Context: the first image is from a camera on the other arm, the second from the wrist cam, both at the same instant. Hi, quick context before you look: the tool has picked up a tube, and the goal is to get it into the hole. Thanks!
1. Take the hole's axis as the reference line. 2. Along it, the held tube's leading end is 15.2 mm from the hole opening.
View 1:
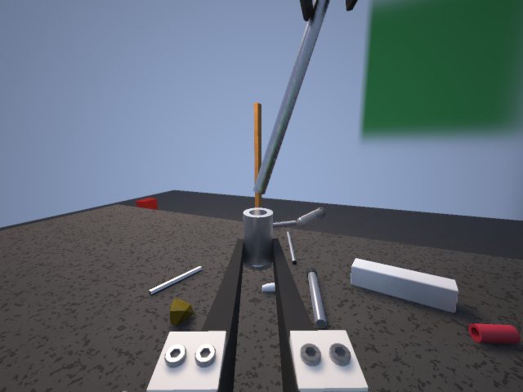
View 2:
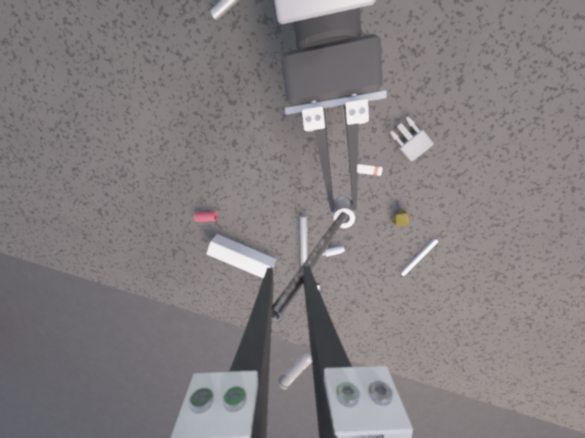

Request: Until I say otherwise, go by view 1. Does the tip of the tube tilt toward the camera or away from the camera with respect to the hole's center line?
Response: Toward
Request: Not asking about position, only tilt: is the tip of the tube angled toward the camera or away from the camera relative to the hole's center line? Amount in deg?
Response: Toward, 2.1°
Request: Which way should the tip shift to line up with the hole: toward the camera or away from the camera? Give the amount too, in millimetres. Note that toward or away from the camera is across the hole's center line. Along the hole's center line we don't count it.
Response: Away, 9.4 mm
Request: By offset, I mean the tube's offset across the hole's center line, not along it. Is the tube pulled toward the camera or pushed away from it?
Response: pulled
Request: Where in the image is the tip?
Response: [258, 192]
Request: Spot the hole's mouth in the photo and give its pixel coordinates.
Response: [258, 212]
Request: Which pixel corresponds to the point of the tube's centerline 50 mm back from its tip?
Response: [288, 103]
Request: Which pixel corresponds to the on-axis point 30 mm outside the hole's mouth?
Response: [258, 164]
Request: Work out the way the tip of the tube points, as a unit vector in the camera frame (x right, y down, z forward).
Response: [-0.31, 0.93, 0.20]
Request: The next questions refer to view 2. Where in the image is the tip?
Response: [343, 215]
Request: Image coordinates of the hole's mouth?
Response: [344, 218]
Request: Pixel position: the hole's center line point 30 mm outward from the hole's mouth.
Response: [345, 232]
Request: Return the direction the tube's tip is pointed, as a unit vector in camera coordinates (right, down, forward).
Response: [0.43, -0.42, 0.80]
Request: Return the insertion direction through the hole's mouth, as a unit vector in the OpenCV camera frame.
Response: [0.14, -0.38, 0.91]
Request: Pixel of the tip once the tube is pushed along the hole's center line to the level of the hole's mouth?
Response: [342, 209]
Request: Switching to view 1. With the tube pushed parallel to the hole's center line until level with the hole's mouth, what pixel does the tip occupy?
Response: [258, 217]
